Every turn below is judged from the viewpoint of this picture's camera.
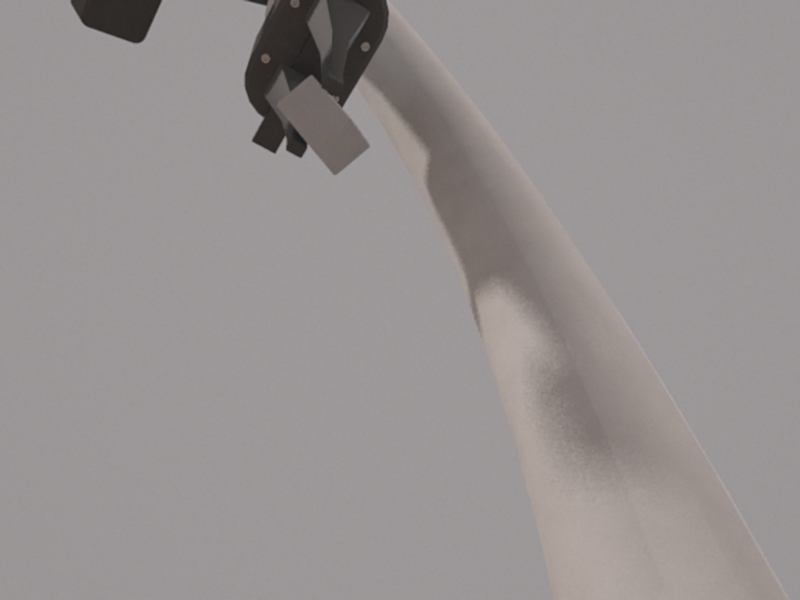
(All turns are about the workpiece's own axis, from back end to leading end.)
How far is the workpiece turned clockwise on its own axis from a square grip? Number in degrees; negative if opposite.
+25.9
